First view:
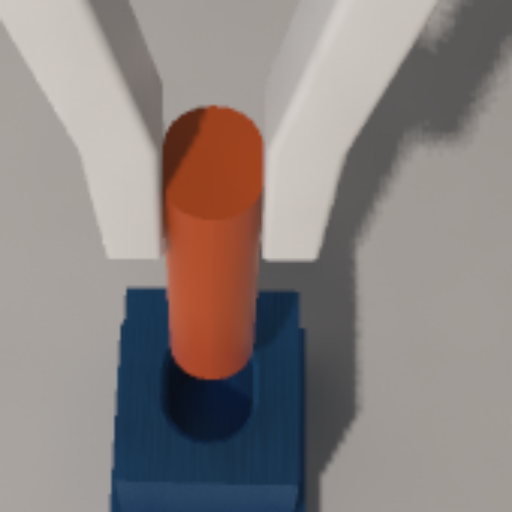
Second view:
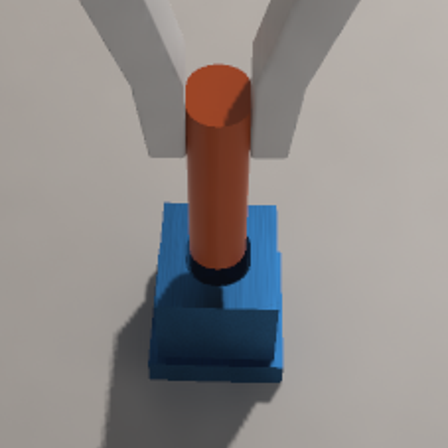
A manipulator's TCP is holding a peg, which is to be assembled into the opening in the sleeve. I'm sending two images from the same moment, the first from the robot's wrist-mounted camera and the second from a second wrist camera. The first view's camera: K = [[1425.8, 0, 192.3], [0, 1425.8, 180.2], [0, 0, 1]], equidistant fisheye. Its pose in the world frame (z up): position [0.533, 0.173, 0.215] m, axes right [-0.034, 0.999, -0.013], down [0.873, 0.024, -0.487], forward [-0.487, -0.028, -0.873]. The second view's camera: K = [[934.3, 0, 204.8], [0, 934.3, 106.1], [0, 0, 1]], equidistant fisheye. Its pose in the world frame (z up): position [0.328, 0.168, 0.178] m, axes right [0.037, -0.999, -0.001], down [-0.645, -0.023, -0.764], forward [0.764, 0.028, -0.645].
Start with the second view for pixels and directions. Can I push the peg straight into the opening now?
Not yet. Tilt the peg's tail end 4.4° further from the camera, pivoting on its tip. Shift the peg 4.4 mm further from the camera. Then guide it straight in.
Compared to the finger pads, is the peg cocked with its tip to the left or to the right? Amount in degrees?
0.0°
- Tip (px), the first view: (212, 328)
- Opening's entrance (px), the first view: (209, 384)
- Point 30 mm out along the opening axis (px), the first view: (209, 297)
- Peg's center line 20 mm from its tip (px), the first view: (212, 254)
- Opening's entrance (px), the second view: (218, 253)
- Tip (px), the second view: (217, 237)
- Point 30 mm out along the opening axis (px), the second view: (220, 152)
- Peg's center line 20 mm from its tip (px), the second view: (218, 173)
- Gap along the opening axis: 10.0 mm
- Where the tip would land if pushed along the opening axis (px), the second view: (217, 269)
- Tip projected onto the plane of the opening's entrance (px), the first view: (212, 355)
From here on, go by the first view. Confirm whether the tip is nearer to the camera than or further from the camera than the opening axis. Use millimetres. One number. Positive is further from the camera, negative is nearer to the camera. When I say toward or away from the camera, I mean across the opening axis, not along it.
4.4
